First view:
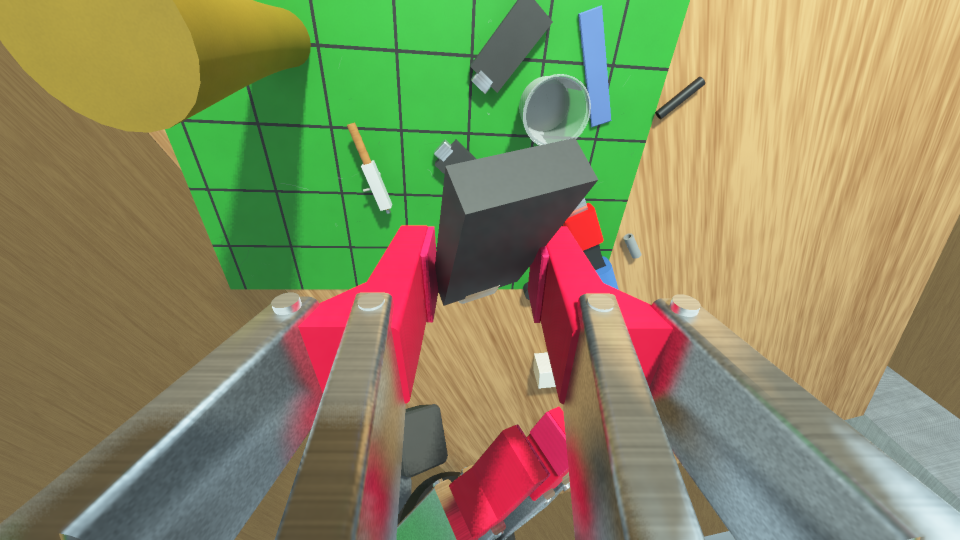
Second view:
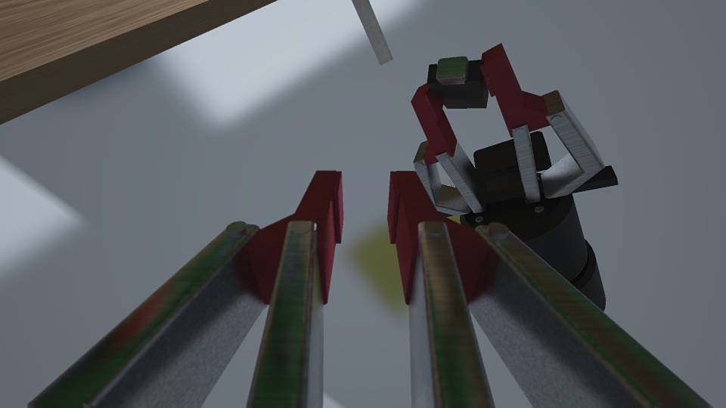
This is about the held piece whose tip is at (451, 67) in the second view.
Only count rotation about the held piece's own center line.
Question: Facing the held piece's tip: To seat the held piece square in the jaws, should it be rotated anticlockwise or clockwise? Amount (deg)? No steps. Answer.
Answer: Anticlockwise, 22°
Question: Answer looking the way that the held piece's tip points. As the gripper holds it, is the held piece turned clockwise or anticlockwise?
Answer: Anticlockwise
